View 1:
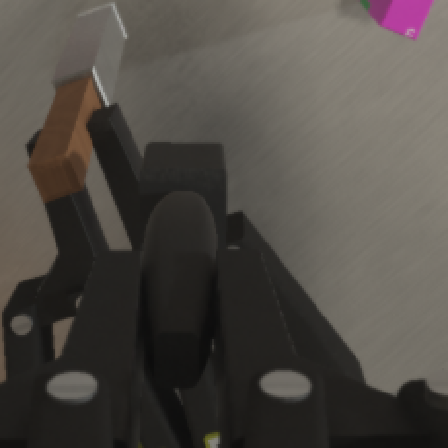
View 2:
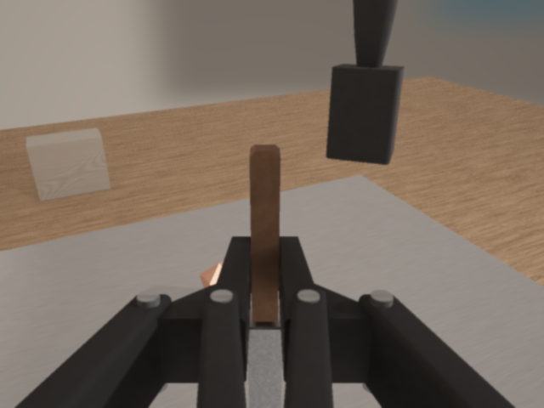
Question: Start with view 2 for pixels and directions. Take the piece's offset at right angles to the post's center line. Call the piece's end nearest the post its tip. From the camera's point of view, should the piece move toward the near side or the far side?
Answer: Toward the far side.
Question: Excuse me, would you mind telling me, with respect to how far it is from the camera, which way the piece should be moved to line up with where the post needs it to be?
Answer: Farther from the camera
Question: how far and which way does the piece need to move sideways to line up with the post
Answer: 23 mm left
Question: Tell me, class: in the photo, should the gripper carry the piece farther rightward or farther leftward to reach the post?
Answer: It should carry it farther leftward.
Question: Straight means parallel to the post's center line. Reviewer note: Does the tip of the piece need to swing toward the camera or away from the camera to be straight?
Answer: The tip needs to swing 7° away from the camera.
